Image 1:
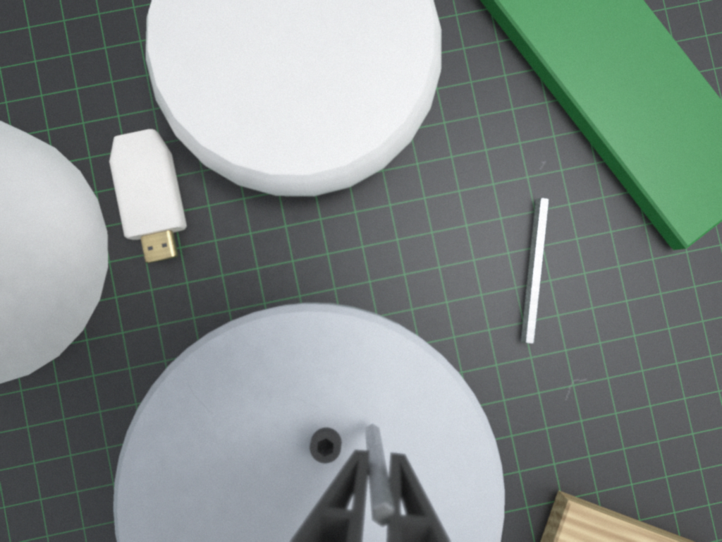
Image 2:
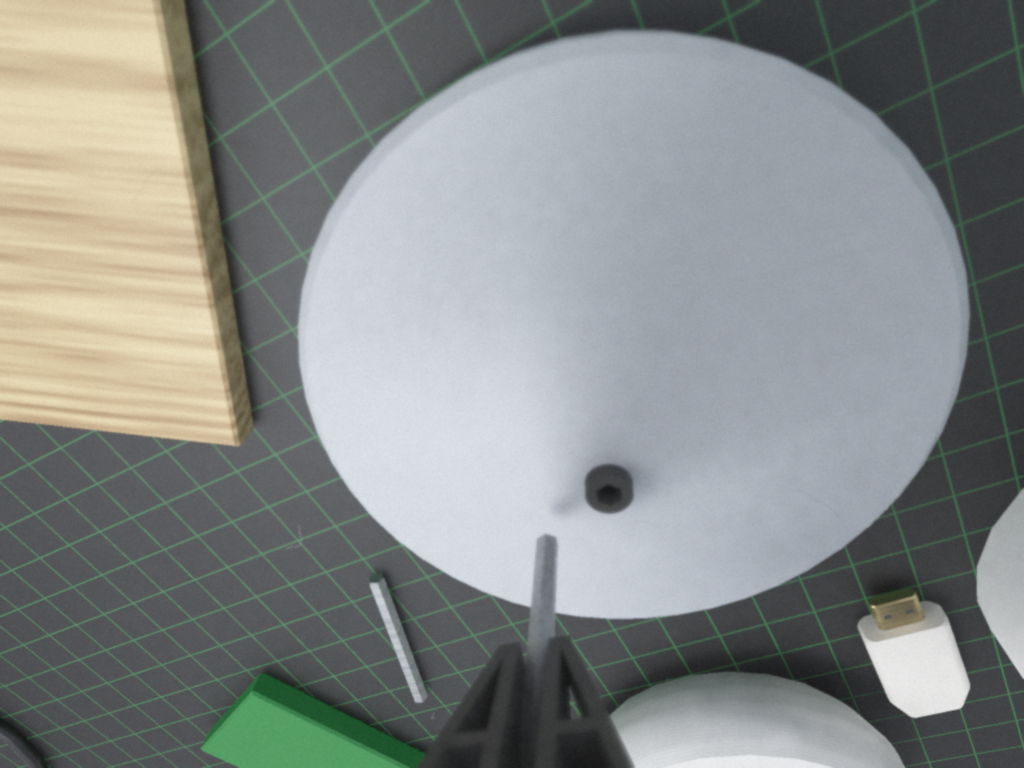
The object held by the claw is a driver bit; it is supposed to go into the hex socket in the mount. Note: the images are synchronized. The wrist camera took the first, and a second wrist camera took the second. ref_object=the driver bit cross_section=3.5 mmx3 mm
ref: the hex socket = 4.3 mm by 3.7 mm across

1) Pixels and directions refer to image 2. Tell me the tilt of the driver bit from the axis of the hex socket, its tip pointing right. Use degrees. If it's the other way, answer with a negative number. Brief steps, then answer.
Tip at (547, 541)
30 mm back along its center line: (535, 727)
If it were straight, that would be at (535, 727)
The difference has a component of 0.0 px right
At about 8.78 px/mm, that's 0.0 / 8.78 = 0.0 mm
Its back end leans asin(0.0 / 30) = 0° that way
Final answer: 0

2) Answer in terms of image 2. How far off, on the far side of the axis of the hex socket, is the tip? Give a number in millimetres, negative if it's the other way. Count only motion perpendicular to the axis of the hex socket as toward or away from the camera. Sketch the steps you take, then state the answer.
Image 2: tip at (547, 541), hex socket at (609, 495)
Image 1: tip at (372, 431), hex socket at (325, 447)
Let g be the gap along the axis, d the offset away from image 2's camera, and s the offset to the right in image 2
s ≈ -9.3 mm
In image 2 it looks 6.6 mm out along the axis: 0.64 g + 0.77 d + 0.06 s = 6.6
In image 1 it looks -5.1 mm out along the axis: 0.33 g - 0.94 d - 0.07 s = -5.1
Solving: g = 2.7 mm, d = 7.1 mm
Final answer: 7.1

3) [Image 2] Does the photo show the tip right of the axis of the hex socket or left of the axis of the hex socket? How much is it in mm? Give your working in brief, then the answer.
Tip at (547, 541), hex socket at (609, 495)
Gap along the axis ≈ 2.8 mm
Pushed straight in, it lands at (548, 528)
Its miss has a component of 60.6 px left
Scale that way ≈ 6.54 px/mm
Offset = 60.6 / 6.54 = 9.3 mm
Final answer: Left, 9.3 mm
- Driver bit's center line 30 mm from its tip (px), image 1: (379, 489)
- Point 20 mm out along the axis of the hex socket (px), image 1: (318, 484)
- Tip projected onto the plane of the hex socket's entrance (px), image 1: (371, 427)
